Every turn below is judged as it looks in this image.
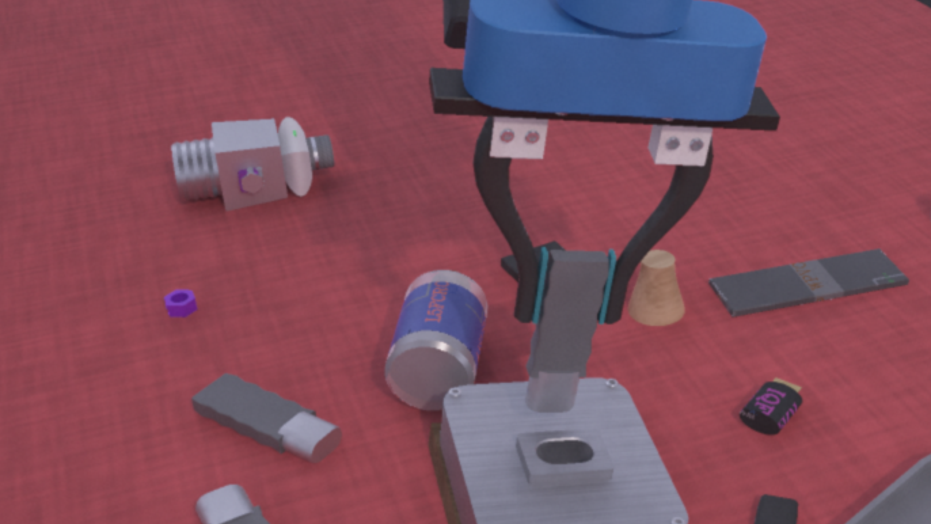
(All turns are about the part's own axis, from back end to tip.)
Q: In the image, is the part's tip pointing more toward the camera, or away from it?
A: Away
